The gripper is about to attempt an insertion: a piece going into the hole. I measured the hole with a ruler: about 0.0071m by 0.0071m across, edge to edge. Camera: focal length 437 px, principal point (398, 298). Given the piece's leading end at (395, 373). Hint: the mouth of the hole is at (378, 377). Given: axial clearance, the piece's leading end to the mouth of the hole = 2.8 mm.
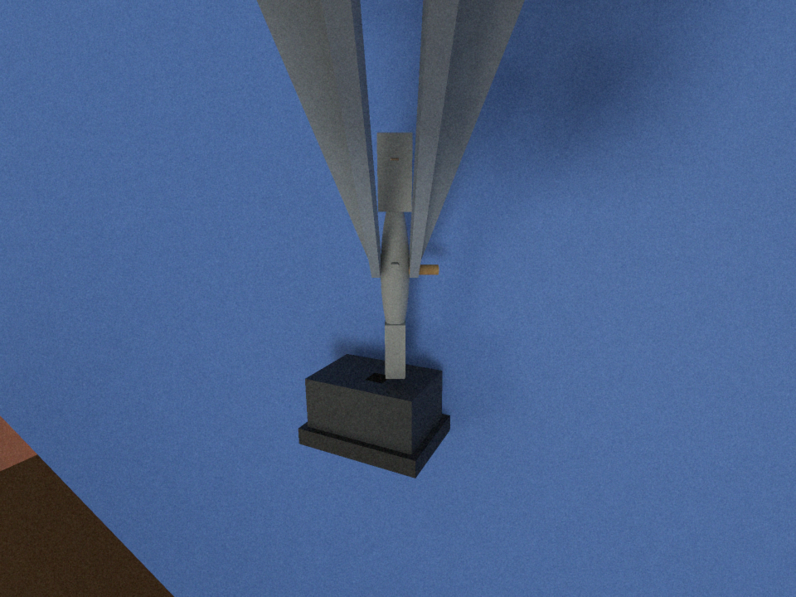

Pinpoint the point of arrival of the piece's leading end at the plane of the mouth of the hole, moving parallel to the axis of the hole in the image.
(395, 380)

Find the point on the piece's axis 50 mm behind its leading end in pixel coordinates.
(394, 233)

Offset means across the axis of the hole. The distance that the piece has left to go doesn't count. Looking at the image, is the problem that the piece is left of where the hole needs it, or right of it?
It's right of it.

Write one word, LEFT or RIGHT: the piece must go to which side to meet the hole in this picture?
LEFT

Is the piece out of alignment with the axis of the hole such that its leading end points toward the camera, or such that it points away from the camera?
Away

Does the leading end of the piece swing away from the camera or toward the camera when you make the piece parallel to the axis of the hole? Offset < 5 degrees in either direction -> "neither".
Toward

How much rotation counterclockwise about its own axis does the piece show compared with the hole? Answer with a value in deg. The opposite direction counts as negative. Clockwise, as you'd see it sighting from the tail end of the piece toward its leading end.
26

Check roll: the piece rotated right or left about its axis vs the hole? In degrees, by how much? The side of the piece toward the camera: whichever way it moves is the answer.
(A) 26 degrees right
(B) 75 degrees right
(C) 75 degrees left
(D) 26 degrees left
A

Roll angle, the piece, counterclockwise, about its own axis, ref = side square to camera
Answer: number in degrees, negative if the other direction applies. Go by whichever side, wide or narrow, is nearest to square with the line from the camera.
0

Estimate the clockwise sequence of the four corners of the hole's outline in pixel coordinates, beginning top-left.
(364, 379), (374, 372), (391, 376), (382, 383)

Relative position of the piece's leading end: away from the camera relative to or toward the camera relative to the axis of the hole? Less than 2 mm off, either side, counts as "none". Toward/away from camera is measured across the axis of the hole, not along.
Toward

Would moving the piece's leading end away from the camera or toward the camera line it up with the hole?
Away
